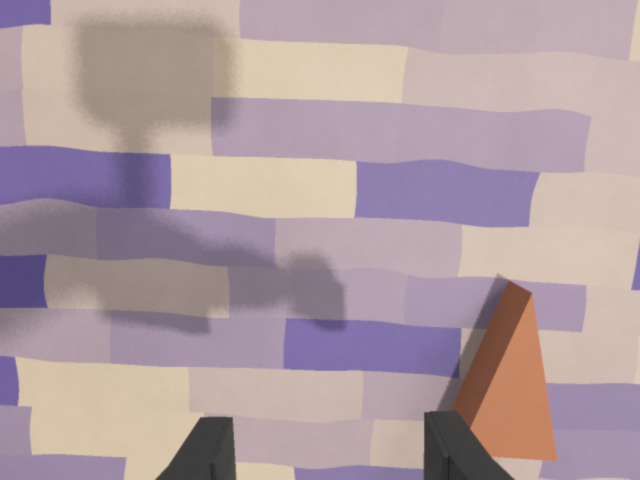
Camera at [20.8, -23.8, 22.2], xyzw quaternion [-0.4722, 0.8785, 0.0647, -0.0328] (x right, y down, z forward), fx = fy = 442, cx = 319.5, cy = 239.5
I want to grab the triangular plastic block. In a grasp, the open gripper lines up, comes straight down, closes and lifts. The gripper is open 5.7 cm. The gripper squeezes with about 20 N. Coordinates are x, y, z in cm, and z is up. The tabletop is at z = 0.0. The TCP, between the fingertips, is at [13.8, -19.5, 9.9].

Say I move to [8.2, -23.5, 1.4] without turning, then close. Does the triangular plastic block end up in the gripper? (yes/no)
no

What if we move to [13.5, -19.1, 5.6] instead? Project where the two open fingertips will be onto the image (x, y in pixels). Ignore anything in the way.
[253, 395] and [396, 392]

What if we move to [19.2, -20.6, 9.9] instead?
[161, 286] and [360, 281]

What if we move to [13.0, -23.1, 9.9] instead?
[350, 412] and [542, 407]

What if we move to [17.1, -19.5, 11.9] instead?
[142, 399] and [371, 393]

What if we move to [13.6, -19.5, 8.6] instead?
[247, 433] and [418, 429]

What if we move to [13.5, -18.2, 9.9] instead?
[208, 479] and [394, 474]

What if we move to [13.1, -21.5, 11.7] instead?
[301, 476] and [521, 470]
